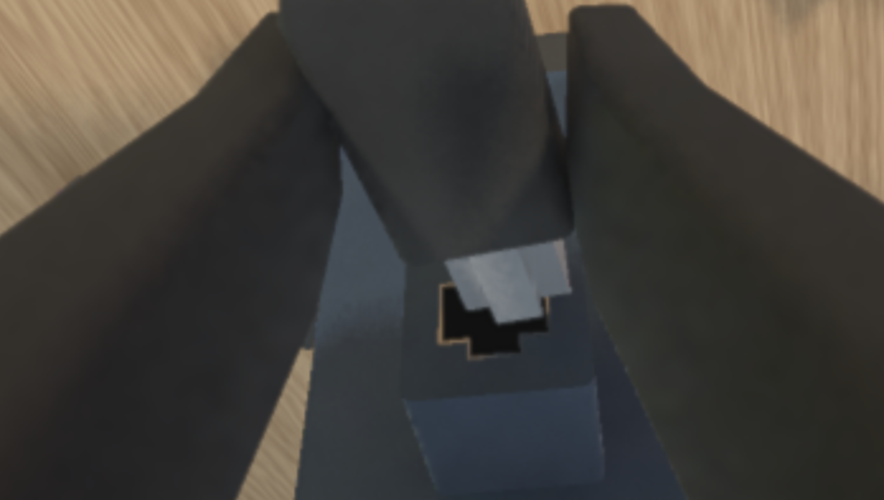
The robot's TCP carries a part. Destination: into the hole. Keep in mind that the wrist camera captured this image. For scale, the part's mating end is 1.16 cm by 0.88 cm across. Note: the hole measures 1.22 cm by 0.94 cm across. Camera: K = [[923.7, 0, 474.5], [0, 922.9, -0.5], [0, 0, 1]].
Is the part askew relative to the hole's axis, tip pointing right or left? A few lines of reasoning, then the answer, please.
Tip at [516, 276]
30 mm back along its center line: [447, 99]
If it were straight, that would be at [482, 87]
The difference has a component of 36.4 px left
At about 10.77 px/mm, that's 36.4 / 10.77 = 3.4 mm
Its rear end leans asin(3.4 / 30) = 7° that way, so its tip points right
So: Right
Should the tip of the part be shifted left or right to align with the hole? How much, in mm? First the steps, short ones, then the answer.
Tip at [516, 276], hole at [493, 308]
Gap along the axis ≈ 5.3 mm
Pushed straight in, it lands at [521, 303]
Its miss has a component of 28.4 px right
Scale that way ≈ 8.57 px/mm
Offset = 28.4 / 8.57 = 3.3 mm
So: Left, 3.3 mm
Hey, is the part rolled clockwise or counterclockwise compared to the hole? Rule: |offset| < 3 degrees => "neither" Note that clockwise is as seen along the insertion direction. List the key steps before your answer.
Across its tip, its midline runs from [467, 285] to [567, 267]
Matched to the hole, that would run from [467, 284] to [567, 268]
So it's rolled about 1° counterclockwise
So: neither
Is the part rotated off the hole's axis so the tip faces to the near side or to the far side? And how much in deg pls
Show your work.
If it were straight, the part would be seen about 35° from end-on
It's seen about 34° from end-on
Its rear end leans 35 - 34 = 1° to the near side, so its tip points to the far side
So: Far side, 1 degree
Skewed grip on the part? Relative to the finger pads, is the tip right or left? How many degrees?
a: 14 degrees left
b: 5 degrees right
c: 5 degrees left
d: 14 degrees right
d
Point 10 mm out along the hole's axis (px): [482, 257]
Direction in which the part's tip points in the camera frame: [0.24, 0.74, 0.63]
